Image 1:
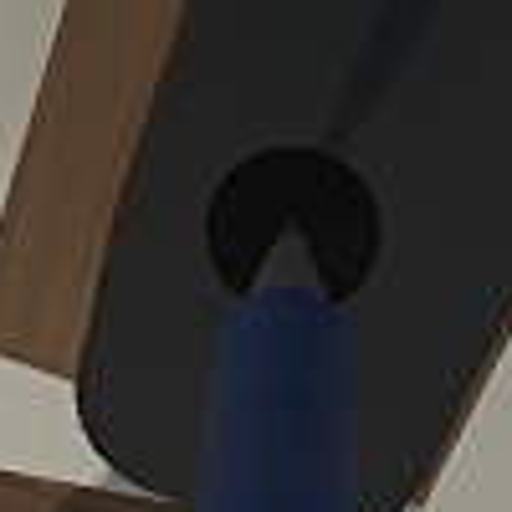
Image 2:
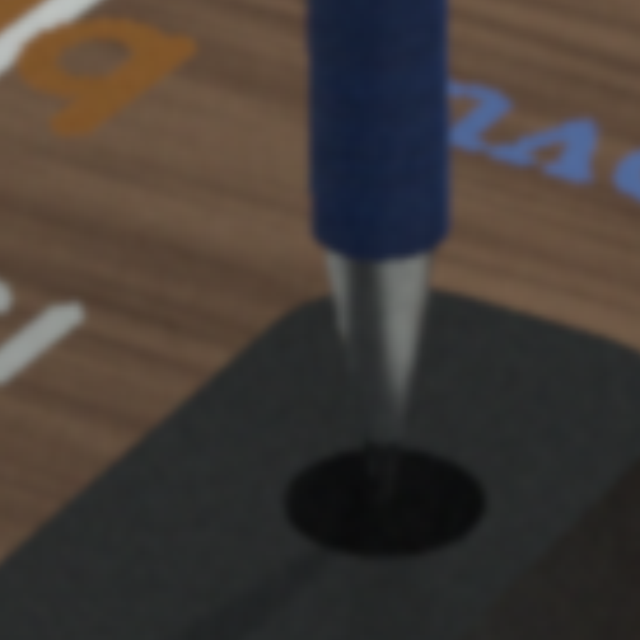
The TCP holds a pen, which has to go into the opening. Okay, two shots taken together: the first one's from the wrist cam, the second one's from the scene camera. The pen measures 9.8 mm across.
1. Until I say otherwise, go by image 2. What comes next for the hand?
It's lined up and straight, so guide it straight in.
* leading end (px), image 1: (291, 223)
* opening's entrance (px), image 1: (293, 233)
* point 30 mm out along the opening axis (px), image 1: (283, 409)
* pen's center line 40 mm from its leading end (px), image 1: (278, 474)
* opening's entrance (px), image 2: (384, 501)
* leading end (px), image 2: (383, 499)
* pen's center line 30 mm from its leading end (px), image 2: (379, 130)
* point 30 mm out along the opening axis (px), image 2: (380, 134)
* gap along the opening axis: 1.0 mm
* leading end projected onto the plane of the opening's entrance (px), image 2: (383, 512)
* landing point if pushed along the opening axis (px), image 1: (291, 218)
